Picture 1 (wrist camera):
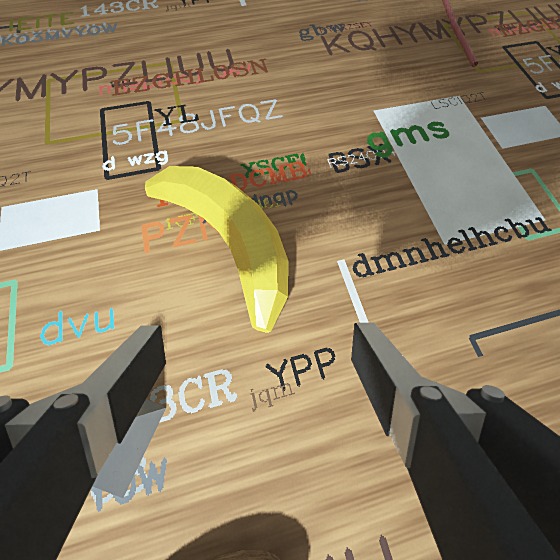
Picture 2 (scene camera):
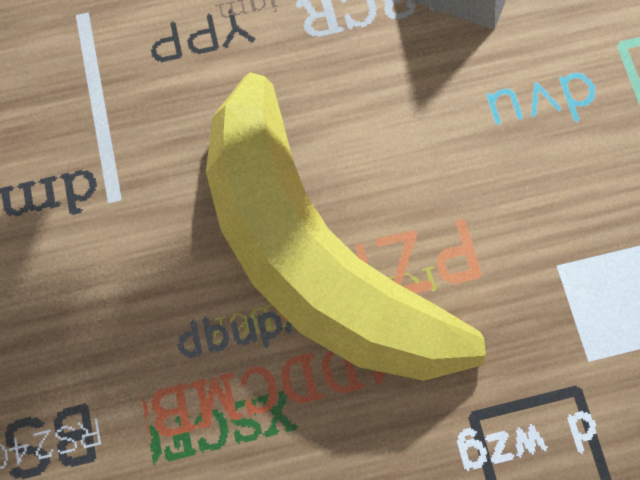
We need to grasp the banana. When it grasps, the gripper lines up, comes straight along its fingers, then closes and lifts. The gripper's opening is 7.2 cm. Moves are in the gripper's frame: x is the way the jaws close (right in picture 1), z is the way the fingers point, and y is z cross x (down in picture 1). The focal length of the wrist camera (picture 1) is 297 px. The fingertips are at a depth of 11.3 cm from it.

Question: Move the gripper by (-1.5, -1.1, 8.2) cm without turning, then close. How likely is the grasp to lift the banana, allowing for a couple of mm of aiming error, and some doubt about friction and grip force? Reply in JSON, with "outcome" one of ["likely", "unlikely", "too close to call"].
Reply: {"outcome": "too close to call"}
